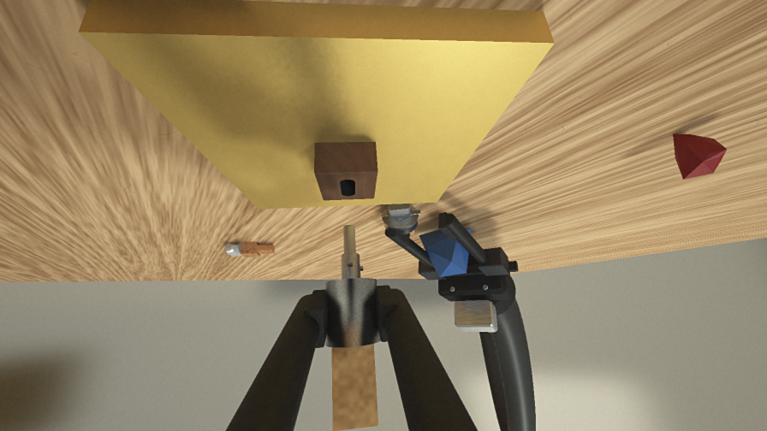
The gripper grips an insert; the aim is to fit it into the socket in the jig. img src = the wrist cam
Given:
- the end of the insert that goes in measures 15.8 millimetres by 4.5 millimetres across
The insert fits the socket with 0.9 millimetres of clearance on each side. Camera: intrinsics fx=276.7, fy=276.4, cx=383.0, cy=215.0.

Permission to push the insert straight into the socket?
Yes. It's lined up and straight, so push it straight in.
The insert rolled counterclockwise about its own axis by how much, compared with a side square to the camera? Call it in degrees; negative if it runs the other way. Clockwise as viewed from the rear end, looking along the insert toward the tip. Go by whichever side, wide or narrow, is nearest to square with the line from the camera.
1.3
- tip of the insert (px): (349, 230)
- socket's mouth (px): (348, 188)
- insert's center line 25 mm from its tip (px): (351, 292)
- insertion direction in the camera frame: [-0.07, -0.95, 0.31]
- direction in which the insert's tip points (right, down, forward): [-0.07, -0.95, 0.31]
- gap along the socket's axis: 18.8 mm
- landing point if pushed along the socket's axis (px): (348, 188)
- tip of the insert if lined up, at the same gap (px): (349, 230)
